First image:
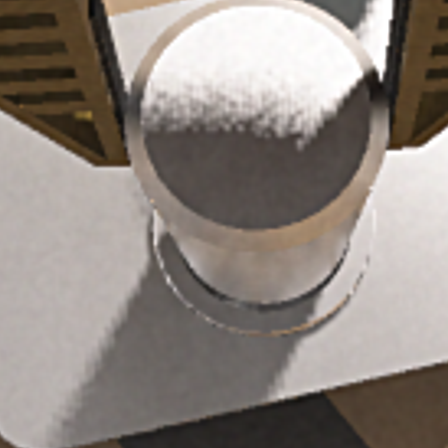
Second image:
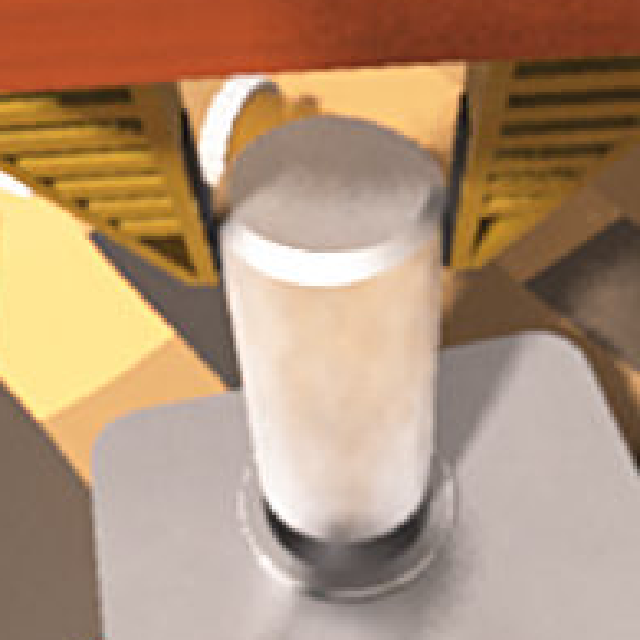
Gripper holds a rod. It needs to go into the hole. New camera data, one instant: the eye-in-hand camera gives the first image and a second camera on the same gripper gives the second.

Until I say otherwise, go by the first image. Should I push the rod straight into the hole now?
Yes. It's lined up and straight, so guide it straight in.

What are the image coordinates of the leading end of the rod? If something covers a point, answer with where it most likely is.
(263, 216)

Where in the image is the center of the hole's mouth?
(263, 223)

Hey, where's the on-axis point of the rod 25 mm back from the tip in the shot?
(261, 187)

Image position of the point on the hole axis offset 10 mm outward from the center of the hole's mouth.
(263, 213)

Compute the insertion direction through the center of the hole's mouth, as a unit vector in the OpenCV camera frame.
[0.02, 0.17, 0.99]

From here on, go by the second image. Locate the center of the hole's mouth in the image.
(346, 495)

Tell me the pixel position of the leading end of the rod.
(345, 471)

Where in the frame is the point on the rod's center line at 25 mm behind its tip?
(340, 384)

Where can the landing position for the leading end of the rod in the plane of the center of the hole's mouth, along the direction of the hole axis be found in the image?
(346, 494)

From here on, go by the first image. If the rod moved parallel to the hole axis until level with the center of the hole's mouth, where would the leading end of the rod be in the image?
(263, 224)
